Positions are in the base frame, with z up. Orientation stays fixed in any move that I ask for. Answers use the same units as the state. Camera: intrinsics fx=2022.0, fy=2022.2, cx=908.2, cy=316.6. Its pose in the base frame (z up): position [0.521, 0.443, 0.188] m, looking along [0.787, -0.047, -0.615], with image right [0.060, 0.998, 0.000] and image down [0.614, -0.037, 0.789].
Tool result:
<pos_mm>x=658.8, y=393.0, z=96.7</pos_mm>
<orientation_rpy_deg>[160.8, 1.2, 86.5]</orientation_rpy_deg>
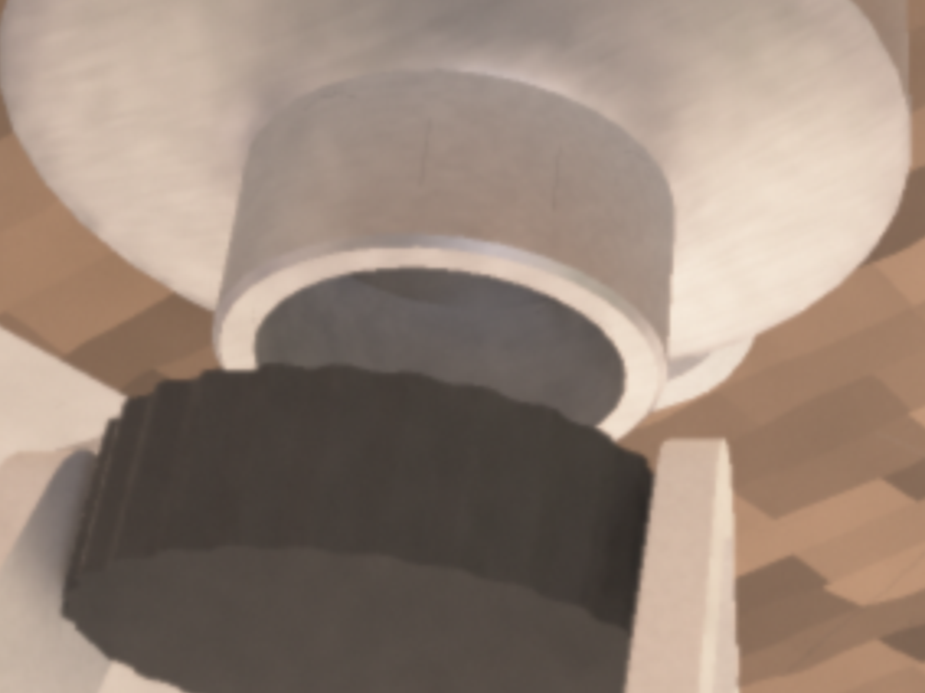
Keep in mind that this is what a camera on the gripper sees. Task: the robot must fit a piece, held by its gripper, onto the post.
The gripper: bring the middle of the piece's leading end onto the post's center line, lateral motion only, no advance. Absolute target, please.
x=669.8, y=391.8, z=95.8
